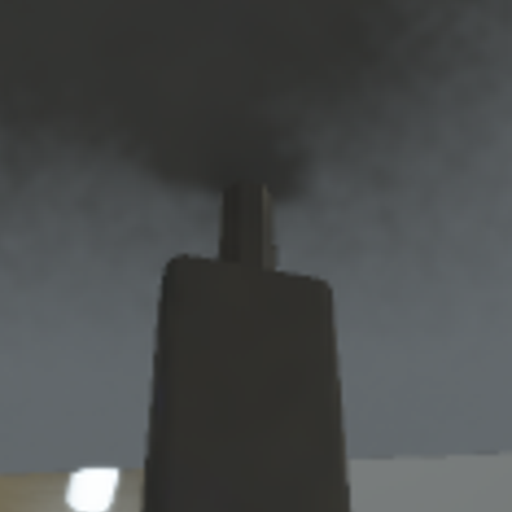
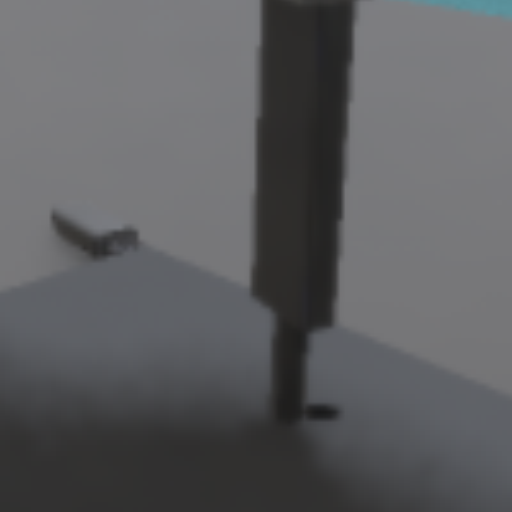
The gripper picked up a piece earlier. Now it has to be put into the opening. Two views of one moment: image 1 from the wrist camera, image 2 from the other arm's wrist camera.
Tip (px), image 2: x=287, y=415
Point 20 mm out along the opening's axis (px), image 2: x=326, y=227
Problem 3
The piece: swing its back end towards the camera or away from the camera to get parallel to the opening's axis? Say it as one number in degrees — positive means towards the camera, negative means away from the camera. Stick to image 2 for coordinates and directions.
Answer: -2
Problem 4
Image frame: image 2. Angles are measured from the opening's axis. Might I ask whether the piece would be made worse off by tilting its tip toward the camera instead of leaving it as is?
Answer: No
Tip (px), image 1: x=246, y=202
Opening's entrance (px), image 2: x=320, y=412
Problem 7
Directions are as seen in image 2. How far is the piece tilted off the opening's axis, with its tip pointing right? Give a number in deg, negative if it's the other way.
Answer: -2
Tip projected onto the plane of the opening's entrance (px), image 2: x=286, y=427
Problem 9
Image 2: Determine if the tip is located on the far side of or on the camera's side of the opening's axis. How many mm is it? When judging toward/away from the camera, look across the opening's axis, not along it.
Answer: Camera's side, 4 mm
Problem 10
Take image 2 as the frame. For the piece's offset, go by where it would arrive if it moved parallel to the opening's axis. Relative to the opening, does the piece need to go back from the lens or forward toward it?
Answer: Back from the lens, 4 mm.
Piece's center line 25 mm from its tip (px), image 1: x=246, y=422
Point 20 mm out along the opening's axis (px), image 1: x=261, y=428
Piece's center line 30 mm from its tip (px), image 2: x=301, y=126
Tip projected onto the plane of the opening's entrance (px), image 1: x=245, y=193
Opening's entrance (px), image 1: x=247, y=257
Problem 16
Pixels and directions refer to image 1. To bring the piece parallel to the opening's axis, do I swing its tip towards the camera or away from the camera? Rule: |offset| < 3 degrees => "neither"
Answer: neither
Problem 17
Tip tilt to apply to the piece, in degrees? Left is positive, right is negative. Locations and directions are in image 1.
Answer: +2°
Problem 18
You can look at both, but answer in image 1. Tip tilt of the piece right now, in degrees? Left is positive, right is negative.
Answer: -2°
